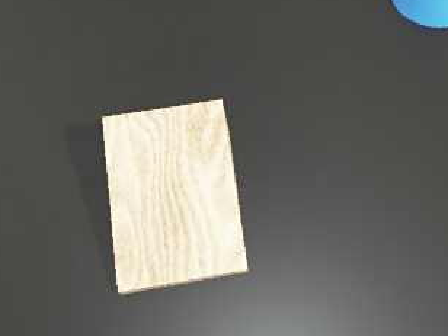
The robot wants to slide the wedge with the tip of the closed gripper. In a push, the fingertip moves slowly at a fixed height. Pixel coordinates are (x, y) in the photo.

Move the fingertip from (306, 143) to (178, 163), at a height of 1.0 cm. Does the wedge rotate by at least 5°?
Yes
